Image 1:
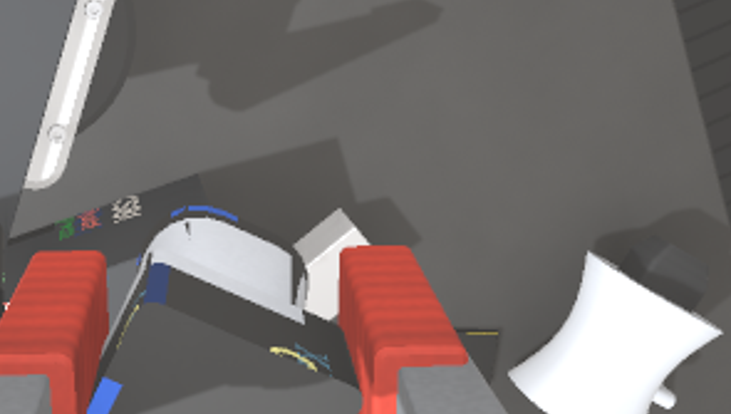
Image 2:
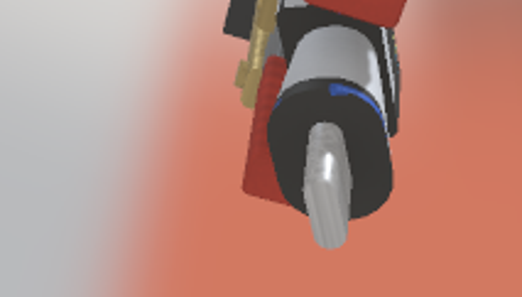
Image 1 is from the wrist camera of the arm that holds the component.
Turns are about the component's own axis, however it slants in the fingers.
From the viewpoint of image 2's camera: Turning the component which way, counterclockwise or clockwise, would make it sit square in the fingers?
clockwise
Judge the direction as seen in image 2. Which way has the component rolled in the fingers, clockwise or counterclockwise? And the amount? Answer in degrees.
26 degrees counterclockwise
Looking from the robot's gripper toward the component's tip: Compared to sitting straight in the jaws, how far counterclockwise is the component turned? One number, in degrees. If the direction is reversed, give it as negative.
-26
